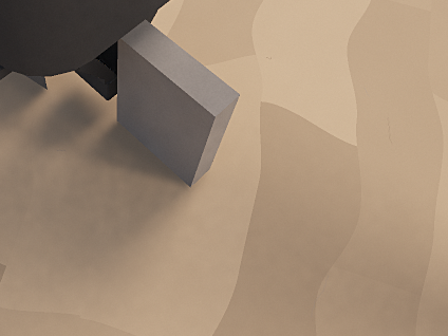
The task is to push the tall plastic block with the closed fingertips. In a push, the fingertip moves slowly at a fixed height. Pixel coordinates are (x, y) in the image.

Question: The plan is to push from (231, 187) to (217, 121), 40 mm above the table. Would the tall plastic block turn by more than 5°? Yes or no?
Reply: Yes
